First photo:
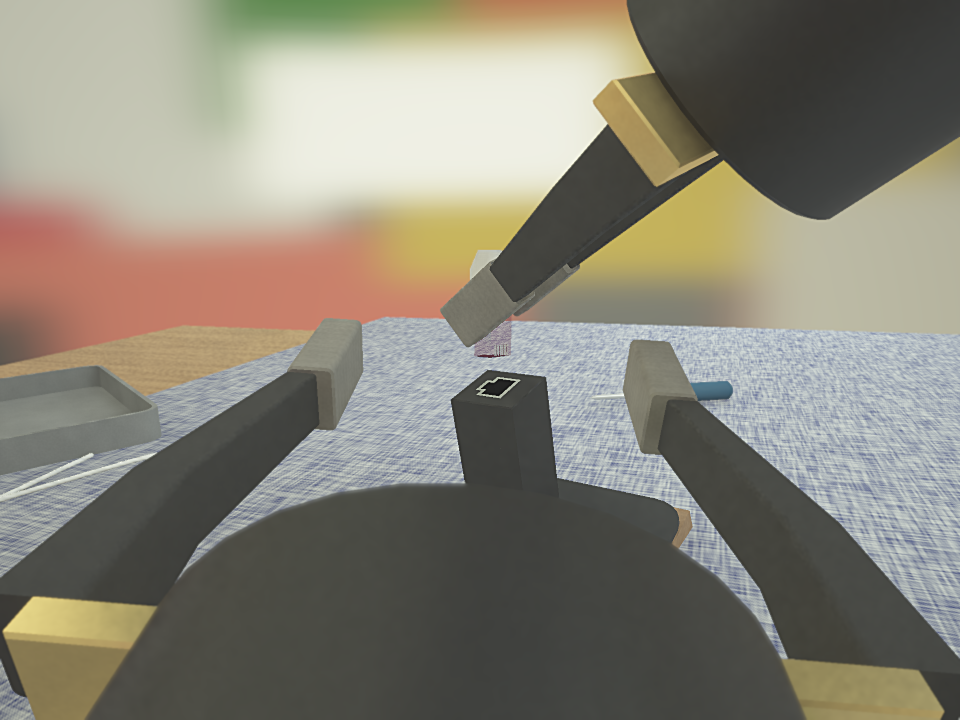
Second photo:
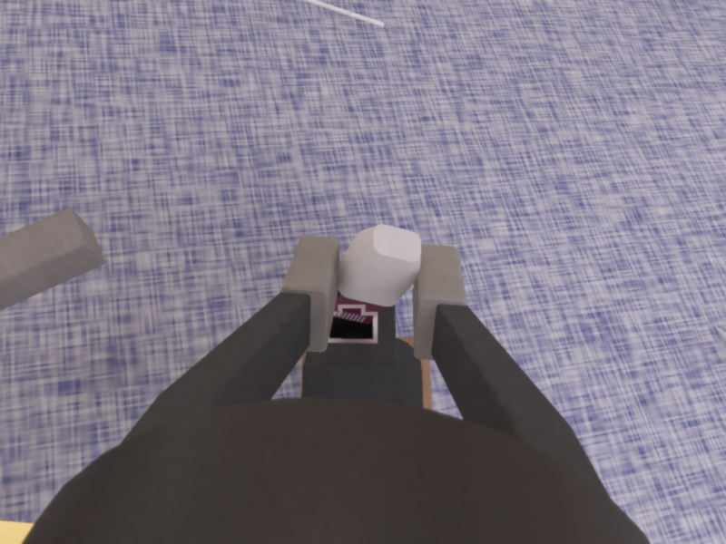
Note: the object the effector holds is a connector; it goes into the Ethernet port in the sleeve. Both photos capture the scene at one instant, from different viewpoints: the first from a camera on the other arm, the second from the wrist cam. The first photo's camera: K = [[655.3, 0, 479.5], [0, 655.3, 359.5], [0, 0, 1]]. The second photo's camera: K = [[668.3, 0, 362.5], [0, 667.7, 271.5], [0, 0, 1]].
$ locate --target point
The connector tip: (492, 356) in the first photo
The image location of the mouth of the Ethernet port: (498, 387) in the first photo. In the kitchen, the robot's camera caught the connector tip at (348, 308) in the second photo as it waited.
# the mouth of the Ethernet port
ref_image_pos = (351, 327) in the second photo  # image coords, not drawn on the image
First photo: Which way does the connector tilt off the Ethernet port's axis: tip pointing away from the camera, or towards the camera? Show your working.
If it were straight, the connector would be seen about 68° from end-on
It's seen about 84° from end-on
Its rear end leans 84 - 68 = 16° away from the camera, so its tip points towards the camera
So: towards
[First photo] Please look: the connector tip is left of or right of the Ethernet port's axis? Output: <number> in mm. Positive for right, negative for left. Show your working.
Tip at (492, 356), Ethernet port at (498, 387)
Gap along the axis ≈ 11.8 mm
Pushed straight in, it lands at (497, 388)
Its miss has a component of 1.7 px left
Scale that way ≈ 2.96 px/mm
Offset = 1.7 / 2.96 = 0.6 mm
So: -0.6
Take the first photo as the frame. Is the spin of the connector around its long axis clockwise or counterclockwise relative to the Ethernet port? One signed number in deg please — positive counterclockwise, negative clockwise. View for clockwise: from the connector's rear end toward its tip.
-4
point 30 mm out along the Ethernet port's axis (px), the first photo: (487, 303)
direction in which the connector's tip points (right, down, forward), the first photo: [-0.02, 0.99, 0.10]
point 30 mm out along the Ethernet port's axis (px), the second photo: (350, 277)
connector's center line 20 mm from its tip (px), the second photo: (374, 273)
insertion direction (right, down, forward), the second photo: [0.00, 0.46, 0.89]
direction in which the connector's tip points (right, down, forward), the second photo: [-0.33, 0.46, 0.82]
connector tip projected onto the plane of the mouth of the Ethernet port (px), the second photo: (349, 326)
